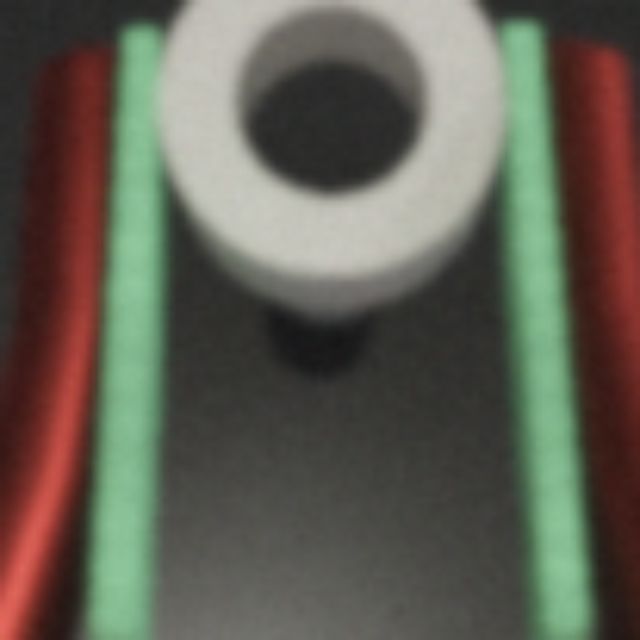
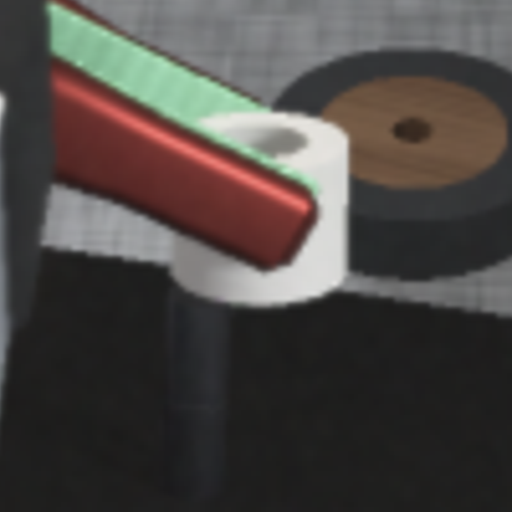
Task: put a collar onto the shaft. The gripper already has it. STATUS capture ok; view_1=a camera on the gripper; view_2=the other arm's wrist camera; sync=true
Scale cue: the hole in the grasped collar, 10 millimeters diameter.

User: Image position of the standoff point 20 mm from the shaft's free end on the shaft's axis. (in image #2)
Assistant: [208, 108]
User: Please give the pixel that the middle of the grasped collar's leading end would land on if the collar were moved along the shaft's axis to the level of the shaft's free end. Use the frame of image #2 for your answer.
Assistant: [257, 292]
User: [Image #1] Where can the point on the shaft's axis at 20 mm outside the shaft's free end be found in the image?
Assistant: [342, 187]
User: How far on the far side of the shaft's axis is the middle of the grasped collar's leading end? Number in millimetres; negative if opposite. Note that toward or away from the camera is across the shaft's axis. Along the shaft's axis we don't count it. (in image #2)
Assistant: 1.0
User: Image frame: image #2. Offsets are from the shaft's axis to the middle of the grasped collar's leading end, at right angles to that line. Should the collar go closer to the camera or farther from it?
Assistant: Closer
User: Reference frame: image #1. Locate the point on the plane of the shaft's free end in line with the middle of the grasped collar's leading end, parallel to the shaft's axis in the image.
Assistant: [331, 157]
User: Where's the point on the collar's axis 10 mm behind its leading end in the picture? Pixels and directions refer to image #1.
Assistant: [331, 114]
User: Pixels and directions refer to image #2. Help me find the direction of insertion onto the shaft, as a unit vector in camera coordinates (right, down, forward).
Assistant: [-0.05, 0.94, 0.35]
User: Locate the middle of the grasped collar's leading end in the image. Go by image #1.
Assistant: [332, 148]
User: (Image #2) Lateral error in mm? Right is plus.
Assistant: 5.8 mm
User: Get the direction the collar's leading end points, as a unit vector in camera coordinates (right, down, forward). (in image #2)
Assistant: [-0.01, 0.95, 0.32]
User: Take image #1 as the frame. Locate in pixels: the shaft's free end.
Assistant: [329, 261]
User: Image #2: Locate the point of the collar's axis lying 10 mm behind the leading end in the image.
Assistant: [258, 179]
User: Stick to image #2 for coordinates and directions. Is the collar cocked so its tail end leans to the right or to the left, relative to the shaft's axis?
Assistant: left
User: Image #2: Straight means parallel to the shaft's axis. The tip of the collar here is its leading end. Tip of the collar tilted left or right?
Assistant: Right
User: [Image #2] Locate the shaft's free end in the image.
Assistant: [200, 293]
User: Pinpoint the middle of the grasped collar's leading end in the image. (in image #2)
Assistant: [258, 272]
